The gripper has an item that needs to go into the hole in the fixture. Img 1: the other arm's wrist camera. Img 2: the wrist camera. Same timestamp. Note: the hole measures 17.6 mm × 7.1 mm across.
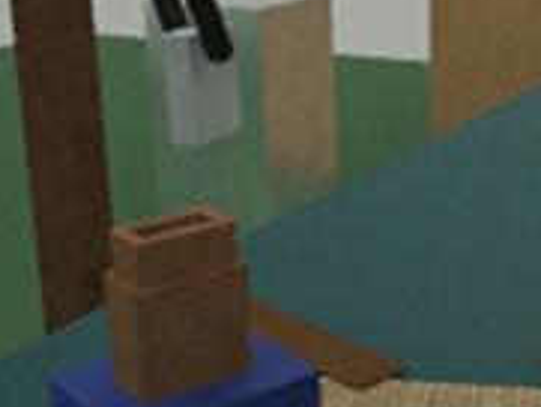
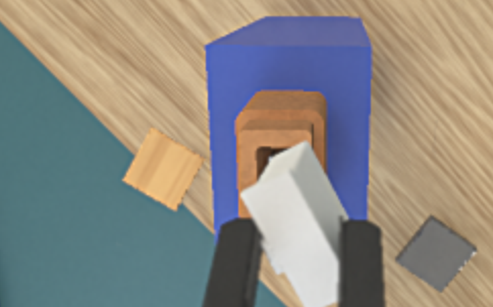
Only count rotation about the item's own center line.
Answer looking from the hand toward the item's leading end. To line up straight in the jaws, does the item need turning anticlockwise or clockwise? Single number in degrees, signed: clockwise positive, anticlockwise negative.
28
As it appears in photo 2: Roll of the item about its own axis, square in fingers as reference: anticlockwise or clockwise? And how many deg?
28° anticlockwise
